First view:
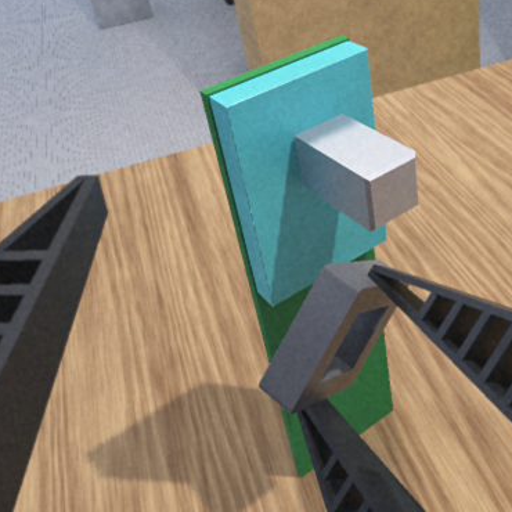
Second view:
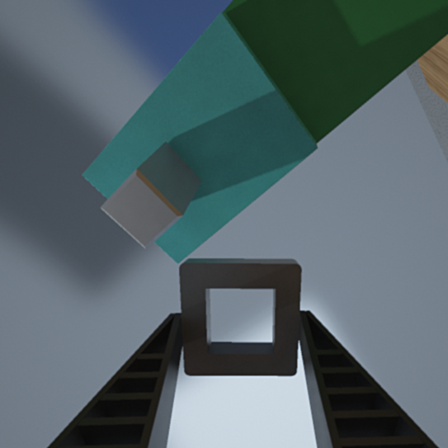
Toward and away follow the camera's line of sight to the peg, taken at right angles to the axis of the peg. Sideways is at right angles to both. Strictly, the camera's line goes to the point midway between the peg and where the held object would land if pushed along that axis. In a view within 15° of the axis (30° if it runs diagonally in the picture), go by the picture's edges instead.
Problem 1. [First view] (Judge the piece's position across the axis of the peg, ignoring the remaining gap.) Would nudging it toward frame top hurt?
No

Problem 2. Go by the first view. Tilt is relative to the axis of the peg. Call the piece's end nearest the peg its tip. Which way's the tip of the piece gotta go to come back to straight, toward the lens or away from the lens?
Away

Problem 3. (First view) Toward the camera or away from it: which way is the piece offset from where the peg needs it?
Toward

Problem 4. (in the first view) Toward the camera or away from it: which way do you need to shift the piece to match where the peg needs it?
Away

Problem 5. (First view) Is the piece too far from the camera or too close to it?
Too close to the camera, by 16 mm.
